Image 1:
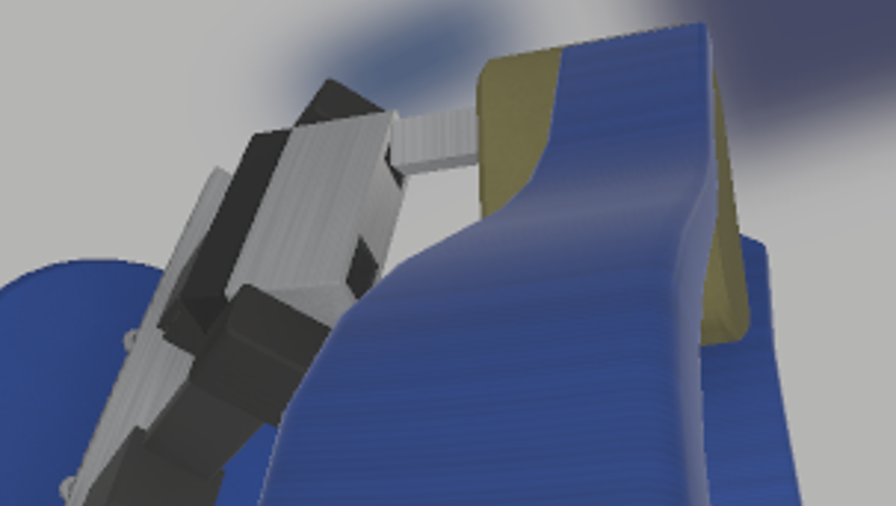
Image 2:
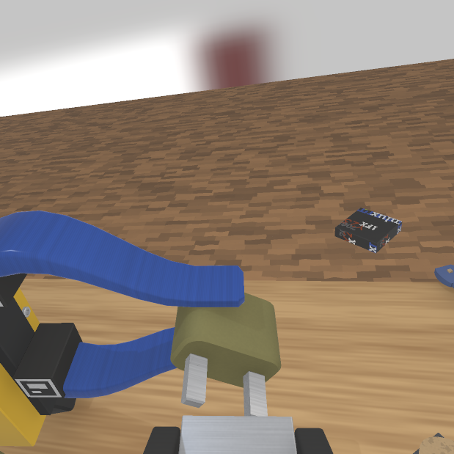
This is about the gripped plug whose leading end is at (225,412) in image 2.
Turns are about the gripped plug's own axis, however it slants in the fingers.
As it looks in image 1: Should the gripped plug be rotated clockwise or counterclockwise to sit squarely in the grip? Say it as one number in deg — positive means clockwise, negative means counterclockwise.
29
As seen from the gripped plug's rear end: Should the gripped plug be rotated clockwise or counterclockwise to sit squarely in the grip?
clockwise
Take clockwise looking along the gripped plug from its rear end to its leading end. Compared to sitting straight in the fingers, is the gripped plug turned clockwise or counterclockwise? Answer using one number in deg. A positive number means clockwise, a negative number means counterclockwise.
-29
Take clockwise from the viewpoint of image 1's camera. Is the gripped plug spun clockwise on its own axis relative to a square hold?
no
